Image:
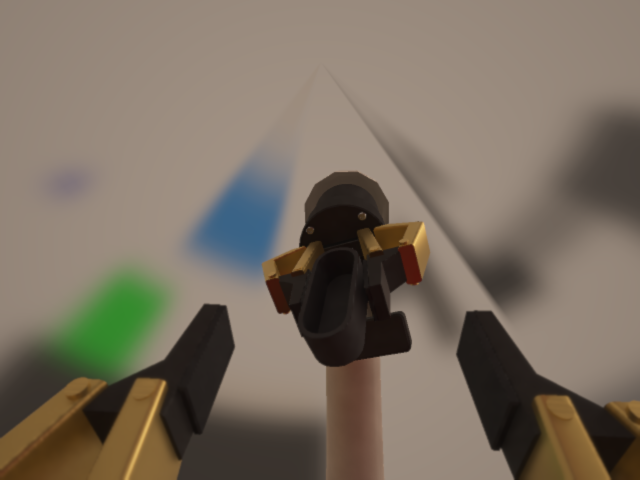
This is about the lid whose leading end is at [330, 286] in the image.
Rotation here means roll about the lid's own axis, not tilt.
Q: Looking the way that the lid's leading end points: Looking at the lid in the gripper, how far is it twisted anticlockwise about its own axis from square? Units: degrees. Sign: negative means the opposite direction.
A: +10
